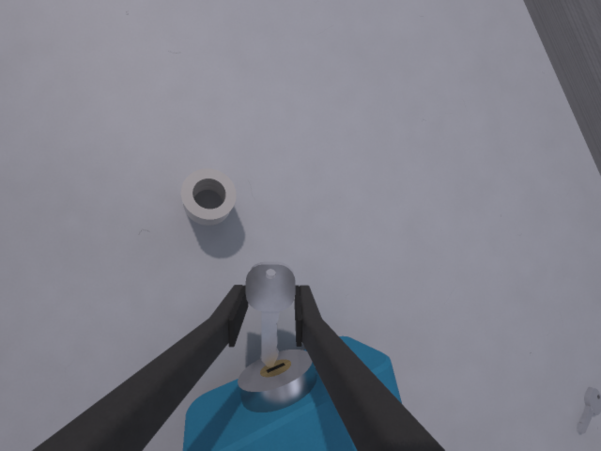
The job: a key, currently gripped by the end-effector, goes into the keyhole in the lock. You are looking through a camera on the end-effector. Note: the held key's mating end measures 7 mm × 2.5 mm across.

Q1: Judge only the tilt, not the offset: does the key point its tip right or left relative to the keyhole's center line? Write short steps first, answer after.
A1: Tip at [270, 365]
30 mm back along its center line: [270, 294]
If it were straight, that would be at [253, 292]
The difference has a component of 15.8 px right
At about 2.55 px/mm, that's 15.8 / 2.55 = 6.2 mm
Its tail end leans asin(6.2 / 30) = 12° that way, so its tip points left
Answer: left
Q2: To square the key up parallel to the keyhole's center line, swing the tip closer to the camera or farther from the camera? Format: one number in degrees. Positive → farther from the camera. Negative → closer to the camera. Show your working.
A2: If it were straight, the key would be seen about 67° from end-on
It's seen about 53° from end-on
Its tail end leans 67 - 53 = 14° closer to the camera, so its tip points farther from the camera
Answer: -14
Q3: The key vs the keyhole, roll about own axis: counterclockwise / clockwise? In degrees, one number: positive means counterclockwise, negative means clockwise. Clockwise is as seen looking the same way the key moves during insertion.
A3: -21
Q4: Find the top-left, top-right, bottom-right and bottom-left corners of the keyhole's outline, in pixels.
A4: [265, 370], [283, 362], [285, 365], [267, 373]
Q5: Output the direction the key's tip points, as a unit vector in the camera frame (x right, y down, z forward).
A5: [-0.02, 0.99, 0.14]
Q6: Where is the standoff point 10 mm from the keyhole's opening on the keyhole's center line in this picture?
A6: [270, 343]
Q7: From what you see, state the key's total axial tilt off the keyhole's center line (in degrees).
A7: 19
